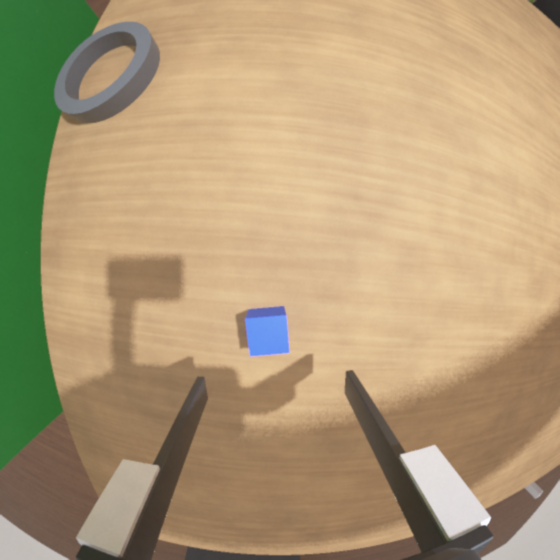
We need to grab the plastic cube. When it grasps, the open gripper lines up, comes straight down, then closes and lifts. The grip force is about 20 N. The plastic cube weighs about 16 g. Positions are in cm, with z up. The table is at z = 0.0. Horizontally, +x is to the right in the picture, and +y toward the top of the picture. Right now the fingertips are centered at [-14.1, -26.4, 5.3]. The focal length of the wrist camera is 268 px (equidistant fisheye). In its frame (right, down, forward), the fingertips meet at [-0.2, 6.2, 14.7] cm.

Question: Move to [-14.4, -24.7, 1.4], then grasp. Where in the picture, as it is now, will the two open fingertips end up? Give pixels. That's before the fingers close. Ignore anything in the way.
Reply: [211, 340] and [327, 336]

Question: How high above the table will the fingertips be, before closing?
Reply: 1.4 cm

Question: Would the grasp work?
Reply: Yes

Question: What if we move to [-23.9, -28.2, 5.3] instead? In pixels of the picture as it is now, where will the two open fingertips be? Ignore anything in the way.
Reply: [83, 394] and [184, 407]

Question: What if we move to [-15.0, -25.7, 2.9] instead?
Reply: [199, 361] and [323, 357]

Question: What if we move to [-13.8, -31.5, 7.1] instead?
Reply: [215, 468] and [347, 462]
